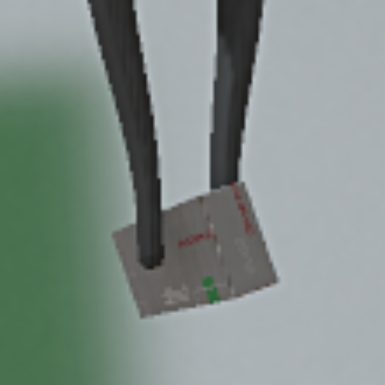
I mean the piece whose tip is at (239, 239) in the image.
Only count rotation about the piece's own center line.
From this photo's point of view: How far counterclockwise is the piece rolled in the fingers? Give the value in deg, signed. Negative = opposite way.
20
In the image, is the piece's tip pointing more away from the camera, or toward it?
Toward
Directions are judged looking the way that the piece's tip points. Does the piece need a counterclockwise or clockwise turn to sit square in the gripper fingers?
Counterclockwise
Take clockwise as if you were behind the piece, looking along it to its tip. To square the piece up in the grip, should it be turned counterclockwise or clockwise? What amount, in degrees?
Counterclockwise, 20°
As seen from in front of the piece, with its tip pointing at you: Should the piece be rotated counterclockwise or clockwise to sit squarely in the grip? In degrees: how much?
Clockwise, 20°
